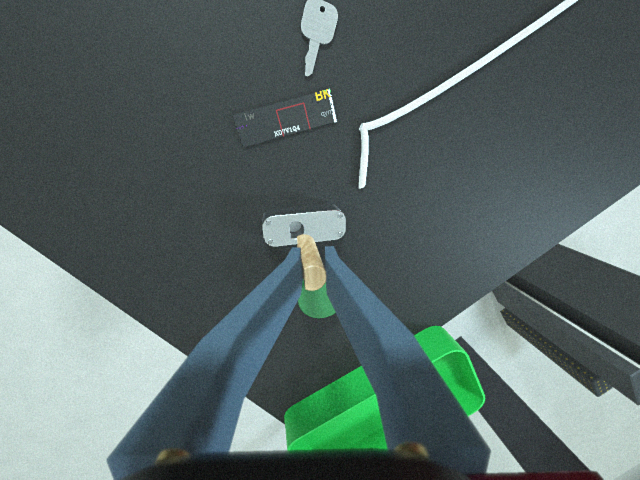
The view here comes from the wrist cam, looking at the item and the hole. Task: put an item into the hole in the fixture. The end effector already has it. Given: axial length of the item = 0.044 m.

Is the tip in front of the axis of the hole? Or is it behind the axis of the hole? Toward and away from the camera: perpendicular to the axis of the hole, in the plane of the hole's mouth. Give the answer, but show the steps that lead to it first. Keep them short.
Tip at (303, 244), hole at (295, 230)
Gap along the axis ≈ 63.6 mm
Pushed straight in, it lands at (292, 215)
Its miss has a component of 14.6 px toward the viewer
Scale that way ≈ 1.11 px/mm
Offset = 14.6 / 1.11 = 13.2 mm
Answer: In front
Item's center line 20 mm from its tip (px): (307, 257)
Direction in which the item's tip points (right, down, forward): [-0.15, -0.37, 0.92]
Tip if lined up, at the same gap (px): (307, 262)
